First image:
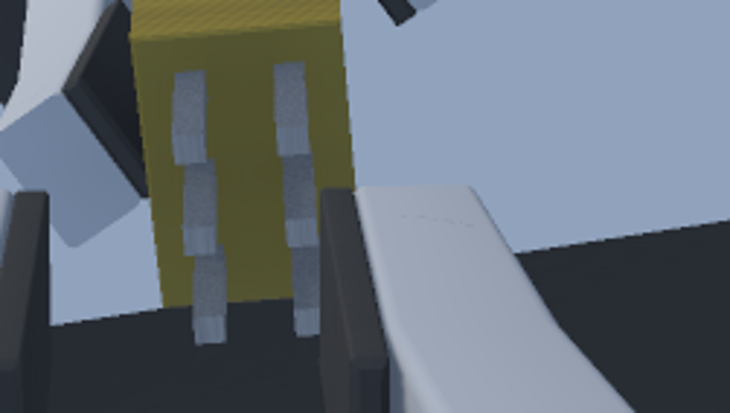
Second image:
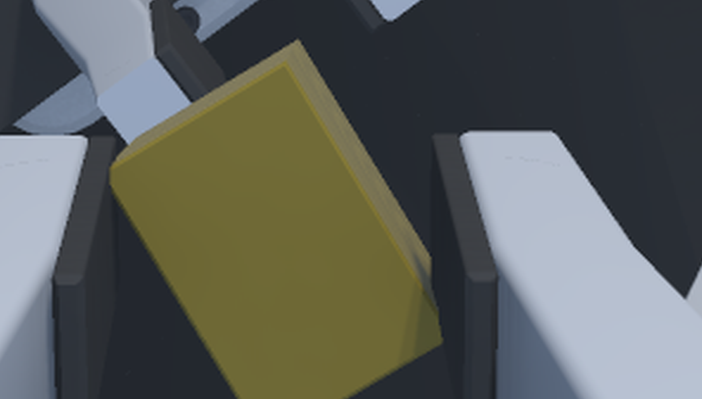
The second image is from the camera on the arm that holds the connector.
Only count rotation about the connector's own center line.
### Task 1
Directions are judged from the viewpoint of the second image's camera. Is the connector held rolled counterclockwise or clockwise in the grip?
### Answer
Counterclockwise

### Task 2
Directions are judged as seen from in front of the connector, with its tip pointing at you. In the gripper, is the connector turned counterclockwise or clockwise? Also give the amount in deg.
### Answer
Clockwise, 31 degrees

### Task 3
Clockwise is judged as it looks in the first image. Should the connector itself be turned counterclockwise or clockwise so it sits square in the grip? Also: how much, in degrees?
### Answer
Counterclockwise, 31 degrees

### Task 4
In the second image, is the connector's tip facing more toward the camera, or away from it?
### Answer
Away
